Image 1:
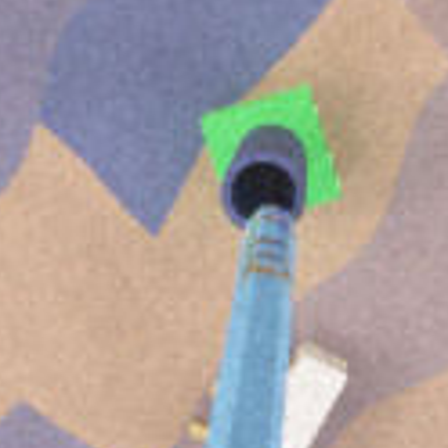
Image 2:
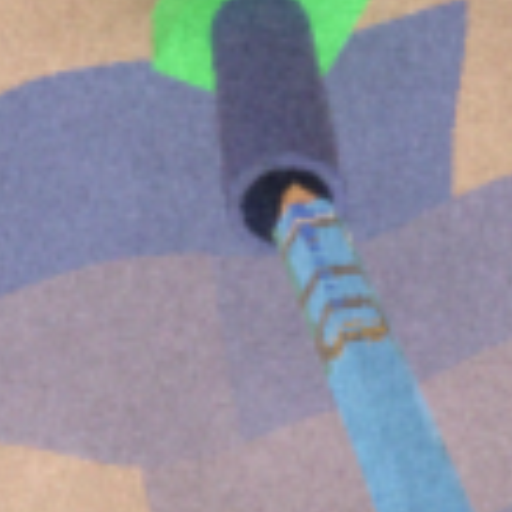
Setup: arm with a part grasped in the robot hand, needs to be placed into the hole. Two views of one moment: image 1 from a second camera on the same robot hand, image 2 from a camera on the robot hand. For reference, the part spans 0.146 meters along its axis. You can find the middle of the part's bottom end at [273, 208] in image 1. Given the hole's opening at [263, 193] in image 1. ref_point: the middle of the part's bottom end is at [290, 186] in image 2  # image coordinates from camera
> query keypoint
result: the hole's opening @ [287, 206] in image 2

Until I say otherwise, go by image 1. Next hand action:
Tilt the part's tail end 8° up in the image, pivoting on its leading end. Shift the part 2.1 mm left and 2.5 mm up in the image. Then push it straight in.
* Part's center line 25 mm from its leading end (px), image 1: [268, 254]
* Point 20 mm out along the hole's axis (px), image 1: [259, 211]
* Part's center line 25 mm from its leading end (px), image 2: [330, 280]
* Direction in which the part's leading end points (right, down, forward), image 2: [-0.17, -0.66, 0.73]
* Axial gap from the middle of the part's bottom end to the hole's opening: 0.2 mm
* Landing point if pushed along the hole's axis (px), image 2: [290, 185]
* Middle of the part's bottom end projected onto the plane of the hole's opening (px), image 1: [273, 208]
